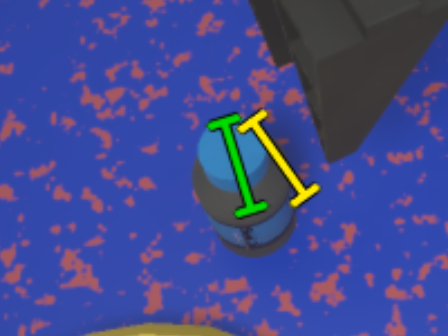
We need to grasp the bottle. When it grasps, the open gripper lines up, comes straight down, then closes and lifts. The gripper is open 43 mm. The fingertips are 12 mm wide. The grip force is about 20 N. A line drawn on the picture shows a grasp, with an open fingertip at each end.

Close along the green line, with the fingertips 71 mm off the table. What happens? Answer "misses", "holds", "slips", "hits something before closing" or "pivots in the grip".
holds
